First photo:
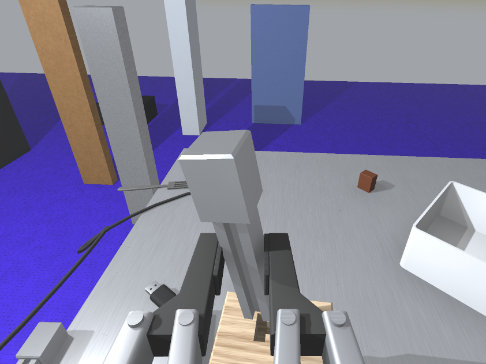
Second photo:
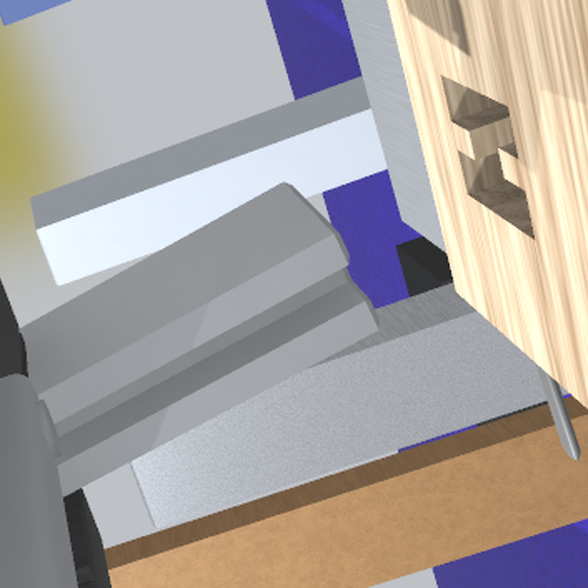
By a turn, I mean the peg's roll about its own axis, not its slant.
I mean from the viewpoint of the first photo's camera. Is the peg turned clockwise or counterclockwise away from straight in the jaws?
clockwise
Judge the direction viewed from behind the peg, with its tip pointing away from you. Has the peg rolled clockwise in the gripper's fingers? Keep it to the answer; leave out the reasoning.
yes
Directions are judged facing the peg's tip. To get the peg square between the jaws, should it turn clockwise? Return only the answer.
yes
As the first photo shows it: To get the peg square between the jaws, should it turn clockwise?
no
